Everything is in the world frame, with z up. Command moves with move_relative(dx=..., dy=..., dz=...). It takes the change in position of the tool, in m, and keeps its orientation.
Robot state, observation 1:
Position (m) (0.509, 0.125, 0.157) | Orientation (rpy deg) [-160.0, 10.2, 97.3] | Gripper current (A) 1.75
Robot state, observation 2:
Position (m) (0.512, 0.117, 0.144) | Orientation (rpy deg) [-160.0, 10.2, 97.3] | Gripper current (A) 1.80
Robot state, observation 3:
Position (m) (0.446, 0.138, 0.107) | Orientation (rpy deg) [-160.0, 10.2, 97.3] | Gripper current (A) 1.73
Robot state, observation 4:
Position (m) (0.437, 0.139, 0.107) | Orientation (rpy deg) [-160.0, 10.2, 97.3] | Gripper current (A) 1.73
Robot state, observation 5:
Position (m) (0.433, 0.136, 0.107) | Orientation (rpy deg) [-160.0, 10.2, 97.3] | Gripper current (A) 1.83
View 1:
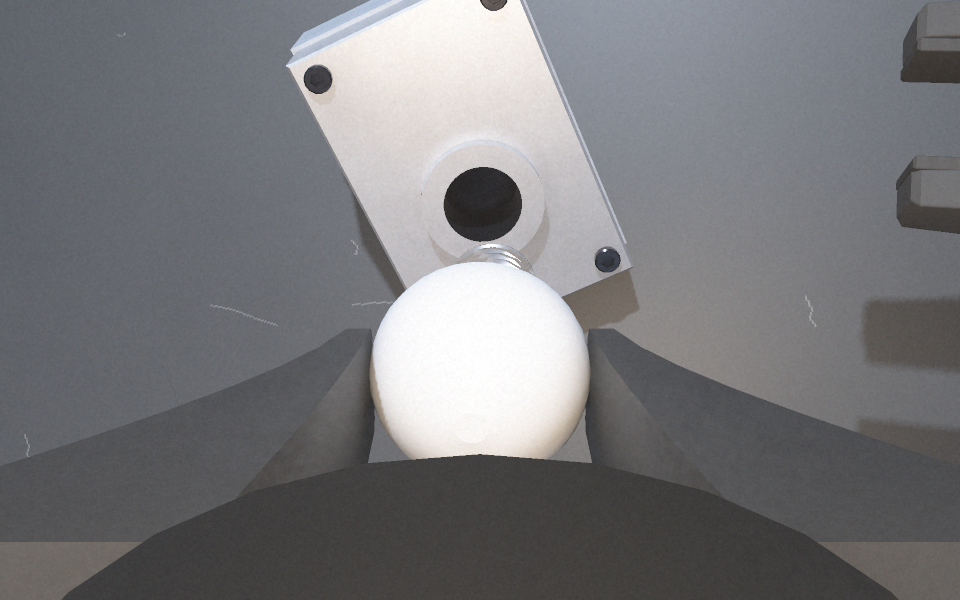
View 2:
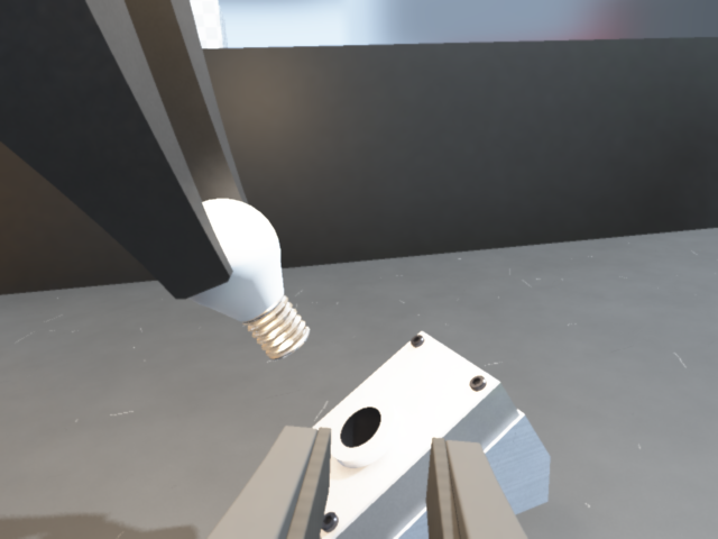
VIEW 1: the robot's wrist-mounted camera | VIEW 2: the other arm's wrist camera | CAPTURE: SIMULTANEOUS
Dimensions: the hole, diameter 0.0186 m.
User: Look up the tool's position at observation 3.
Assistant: (0.446, 0.138, 0.107)
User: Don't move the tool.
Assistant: move_relative(dx=0.000, dy=0.000, dz=0.000)
